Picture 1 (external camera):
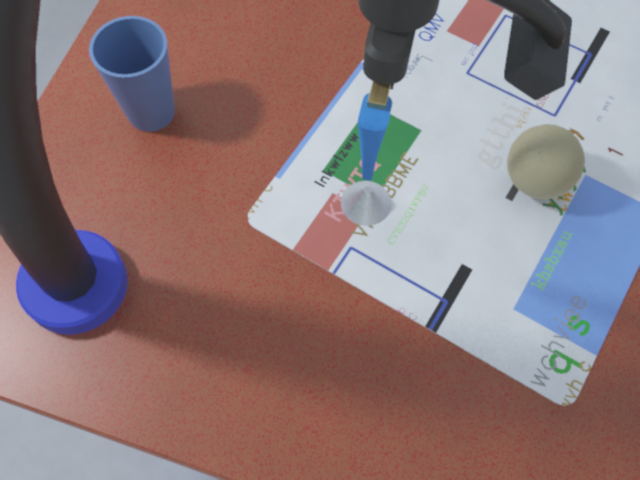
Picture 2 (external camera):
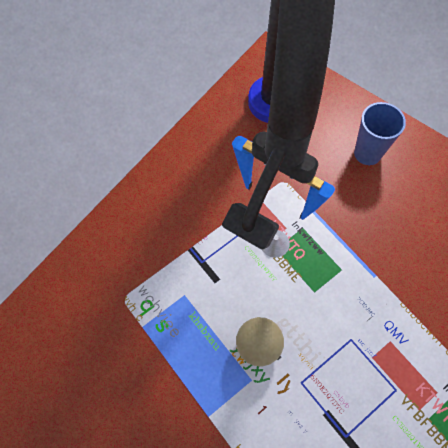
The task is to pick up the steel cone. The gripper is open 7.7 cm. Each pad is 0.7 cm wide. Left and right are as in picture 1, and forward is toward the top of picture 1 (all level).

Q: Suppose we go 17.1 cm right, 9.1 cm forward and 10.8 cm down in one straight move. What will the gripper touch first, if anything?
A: The ball
